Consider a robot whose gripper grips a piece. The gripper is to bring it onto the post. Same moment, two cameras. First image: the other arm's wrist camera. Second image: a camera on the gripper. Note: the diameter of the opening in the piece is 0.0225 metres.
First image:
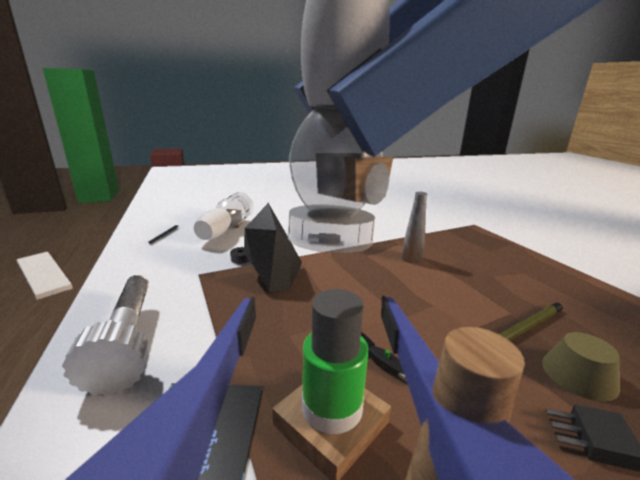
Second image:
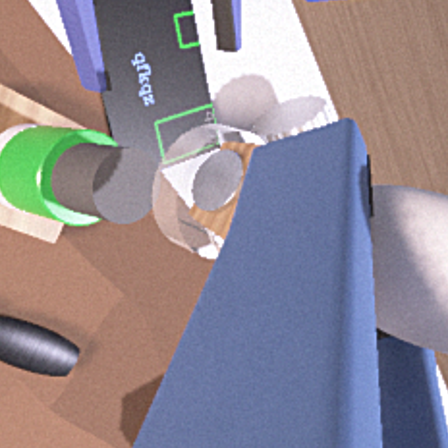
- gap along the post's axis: 31 mm
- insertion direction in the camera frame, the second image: [-0.76, -0.05, 0.64]
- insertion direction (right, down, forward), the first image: [-0.03, 0.91, 0.40]
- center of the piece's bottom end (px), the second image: [205, 185]
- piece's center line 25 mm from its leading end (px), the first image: [334, 175]
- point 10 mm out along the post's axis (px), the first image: [338, 282]
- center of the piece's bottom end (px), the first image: [330, 239]
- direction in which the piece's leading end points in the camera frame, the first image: [-0.06, 0.95, 0.29]
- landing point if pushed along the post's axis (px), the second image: [139, 174]

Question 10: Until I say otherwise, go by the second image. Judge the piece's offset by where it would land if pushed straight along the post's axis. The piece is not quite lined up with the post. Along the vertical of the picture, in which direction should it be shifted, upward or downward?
Downward
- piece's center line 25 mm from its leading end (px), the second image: [270, 209]

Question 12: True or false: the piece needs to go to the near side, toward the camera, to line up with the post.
True

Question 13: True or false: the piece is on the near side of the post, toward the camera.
False
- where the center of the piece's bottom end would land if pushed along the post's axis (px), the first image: [327, 304]
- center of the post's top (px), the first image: [337, 302]
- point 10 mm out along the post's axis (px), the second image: [147, 189]
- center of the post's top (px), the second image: [128, 185]

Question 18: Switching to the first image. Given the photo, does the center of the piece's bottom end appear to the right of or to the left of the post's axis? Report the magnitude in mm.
4 mm left
